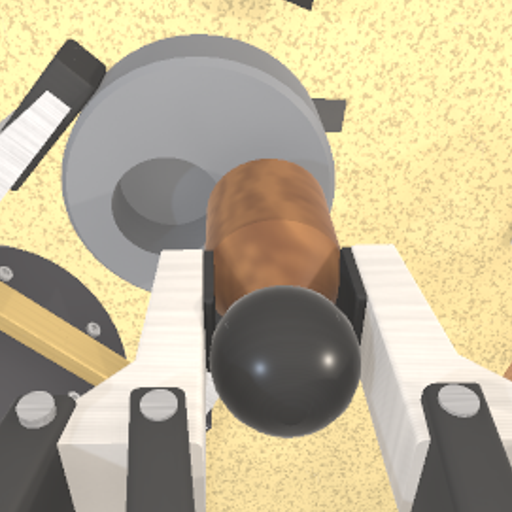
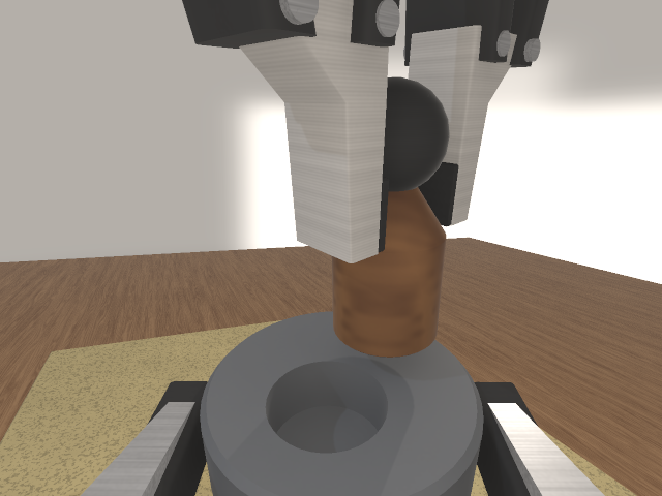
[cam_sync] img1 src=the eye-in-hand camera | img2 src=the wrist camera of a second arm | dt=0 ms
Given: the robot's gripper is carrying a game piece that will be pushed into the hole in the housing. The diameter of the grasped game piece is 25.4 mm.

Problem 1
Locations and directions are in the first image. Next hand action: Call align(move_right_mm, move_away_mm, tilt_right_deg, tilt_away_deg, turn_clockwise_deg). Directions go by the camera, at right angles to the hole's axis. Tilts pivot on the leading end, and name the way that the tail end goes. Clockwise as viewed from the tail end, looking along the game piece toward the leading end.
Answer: align(-21.8, 3.5, 1, 1, 0)
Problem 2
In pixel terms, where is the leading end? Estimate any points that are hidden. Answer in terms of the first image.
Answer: (265, 211)
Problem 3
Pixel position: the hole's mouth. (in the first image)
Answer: (167, 209)
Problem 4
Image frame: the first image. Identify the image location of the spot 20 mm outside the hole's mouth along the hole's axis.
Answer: (161, 258)
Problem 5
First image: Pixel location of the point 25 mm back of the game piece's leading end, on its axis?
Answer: (274, 281)
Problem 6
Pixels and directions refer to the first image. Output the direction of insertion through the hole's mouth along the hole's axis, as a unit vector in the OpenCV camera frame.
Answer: [0.04, -0.56, 0.82]
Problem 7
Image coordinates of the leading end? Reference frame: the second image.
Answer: (384, 326)
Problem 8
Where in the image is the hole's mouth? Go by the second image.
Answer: (326, 400)
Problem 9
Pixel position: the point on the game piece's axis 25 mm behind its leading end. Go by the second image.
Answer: (387, 231)
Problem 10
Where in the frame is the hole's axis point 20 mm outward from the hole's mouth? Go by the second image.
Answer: (325, 320)
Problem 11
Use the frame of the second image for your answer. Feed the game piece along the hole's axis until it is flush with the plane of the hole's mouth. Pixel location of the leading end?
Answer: (382, 350)
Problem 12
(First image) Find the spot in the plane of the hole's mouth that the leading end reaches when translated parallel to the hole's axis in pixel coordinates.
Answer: (263, 194)
